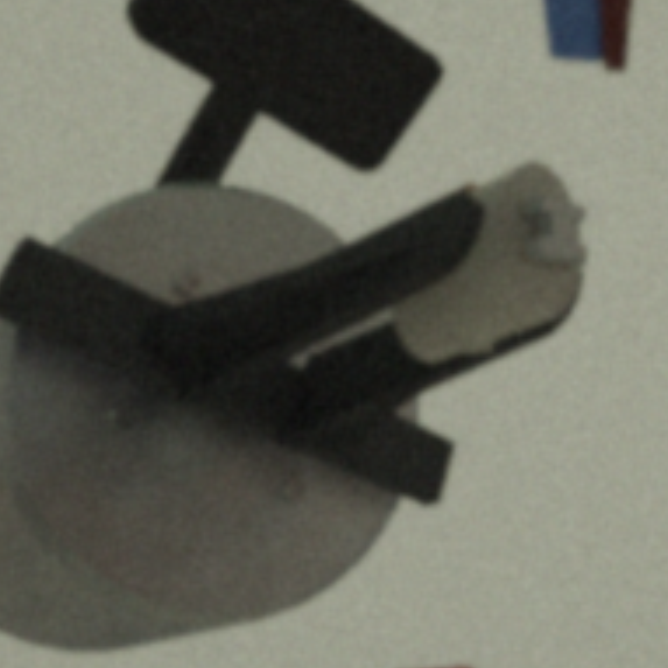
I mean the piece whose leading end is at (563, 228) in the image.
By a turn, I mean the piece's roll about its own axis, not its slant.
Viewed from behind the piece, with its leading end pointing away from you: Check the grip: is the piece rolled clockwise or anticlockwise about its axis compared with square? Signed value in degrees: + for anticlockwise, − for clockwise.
-19
